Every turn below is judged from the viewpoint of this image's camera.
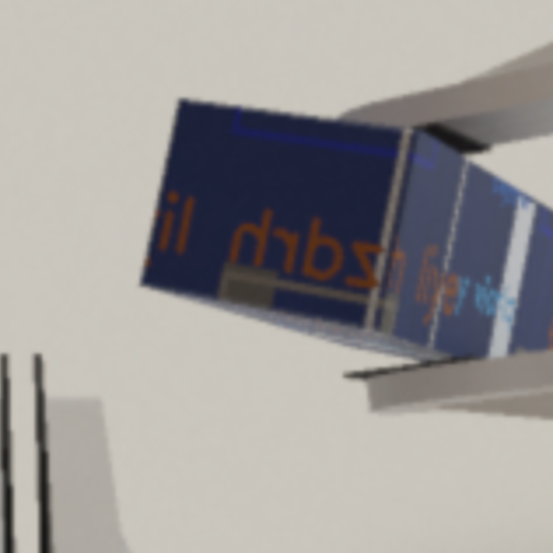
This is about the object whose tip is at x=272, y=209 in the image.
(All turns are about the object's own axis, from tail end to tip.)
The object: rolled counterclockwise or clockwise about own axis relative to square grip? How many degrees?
19° clockwise
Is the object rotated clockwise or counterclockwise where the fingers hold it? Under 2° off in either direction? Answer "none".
clockwise
